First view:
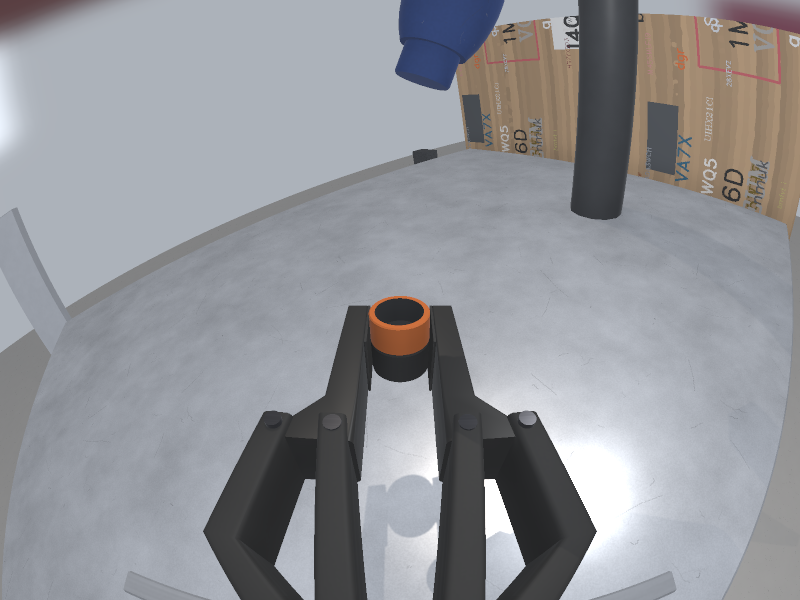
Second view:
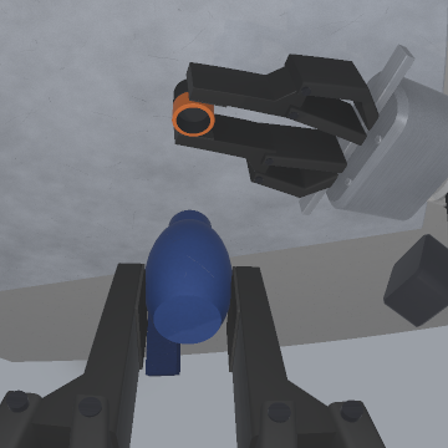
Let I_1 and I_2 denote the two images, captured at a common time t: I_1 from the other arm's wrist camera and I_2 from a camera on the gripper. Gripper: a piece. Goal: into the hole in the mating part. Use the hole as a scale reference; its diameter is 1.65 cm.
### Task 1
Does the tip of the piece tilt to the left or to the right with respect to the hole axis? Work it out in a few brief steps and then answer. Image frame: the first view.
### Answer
Tip at x=421, y=81
20 mm back along its center line: x=444, y=19
If it were straight, that would be at x=420, y=13
The difference has a component of 24.9 px to the right
At about 3.72 px/mm, that's 24.9 / 3.72 = 6.7 mm
Its tail end leans asin(6.7 / 20) = 20° that way, so its tip points to the left
Answer: Left
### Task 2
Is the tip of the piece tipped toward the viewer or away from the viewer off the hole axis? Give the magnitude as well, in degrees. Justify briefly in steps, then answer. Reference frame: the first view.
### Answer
If it were straight, the piece would be seen about 94° from end-on
It's seen about 100° from end-on
Its tail end leans 100 - 94 = 6° away from the viewer, so its tip points toward the viewer
Answer: Toward, 6°
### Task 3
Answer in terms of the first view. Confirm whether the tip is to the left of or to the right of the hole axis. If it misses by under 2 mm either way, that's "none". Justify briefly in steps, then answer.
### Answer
Tip at x=421, y=81, hole at x=399, y=311
Gap along the axis ≈ 71.5 mm
Pushed straight in, it lands at x=421, y=306
Its miss has a component of 21.9 px to the right
Scale that way ≈ 2.98 px/mm
Offset = 21.9 / 2.98 = 7.3 mm
Answer: Right
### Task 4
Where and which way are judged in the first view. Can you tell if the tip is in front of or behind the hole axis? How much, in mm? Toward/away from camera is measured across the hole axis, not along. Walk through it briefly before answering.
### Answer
The first view: tip at x=421, y=81, hole at x=399, y=311
The second view: tip at x=189, y=227, hole at x=193, y=120
Let g be the gap along the axis, d the offset away from the first view's camera, and s the offset to the right in the first view
s ≈ 7.4 mm
In the first view it looks 61.3 mm out along the axis: 0.84 g + 0.55 d - 0.02 s = 61.3
In the second view it looks -0.8 mm across the axis (right is positive): -0.96 d + 0.28 s = -0.8
Solving: g = 71.2 mm, d = 3.0 mm
Answer: Behind, 3.0 mm
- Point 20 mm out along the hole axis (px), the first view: x=397, y=256
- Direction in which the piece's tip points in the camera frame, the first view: [-0.32, 0.85, 0.41]
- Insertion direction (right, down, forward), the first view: [0.02, 0.85, 0.52]
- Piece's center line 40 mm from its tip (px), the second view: x=187, y=301
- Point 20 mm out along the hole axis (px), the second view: x=193, y=148
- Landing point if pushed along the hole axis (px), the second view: x=191, y=107
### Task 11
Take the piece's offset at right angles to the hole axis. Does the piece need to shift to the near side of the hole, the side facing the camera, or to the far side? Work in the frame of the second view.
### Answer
far
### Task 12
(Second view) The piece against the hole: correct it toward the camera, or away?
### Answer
away
